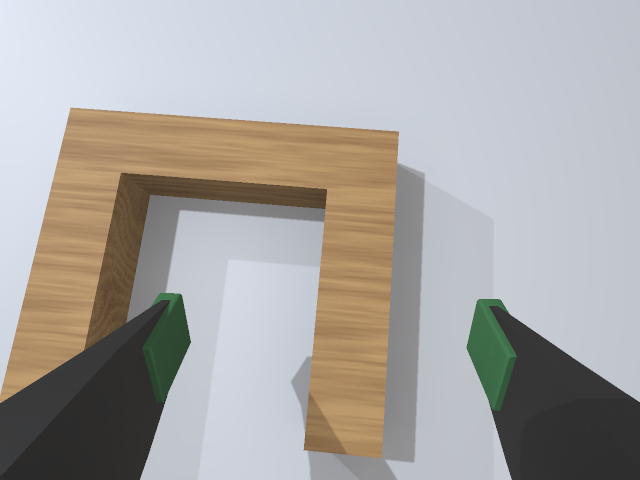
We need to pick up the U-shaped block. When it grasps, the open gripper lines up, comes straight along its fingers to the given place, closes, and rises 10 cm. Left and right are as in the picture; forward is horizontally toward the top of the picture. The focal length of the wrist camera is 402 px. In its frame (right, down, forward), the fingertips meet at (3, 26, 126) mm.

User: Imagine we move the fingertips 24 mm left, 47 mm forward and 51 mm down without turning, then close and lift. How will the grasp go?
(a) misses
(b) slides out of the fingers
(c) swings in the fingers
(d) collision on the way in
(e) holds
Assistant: d

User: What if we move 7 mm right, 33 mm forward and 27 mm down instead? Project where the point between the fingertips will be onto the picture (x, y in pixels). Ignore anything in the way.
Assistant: (344, 236)

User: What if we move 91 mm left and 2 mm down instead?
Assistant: (46, 321)

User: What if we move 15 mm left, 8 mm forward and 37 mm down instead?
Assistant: (290, 302)

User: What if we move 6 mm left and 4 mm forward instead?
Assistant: (308, 309)
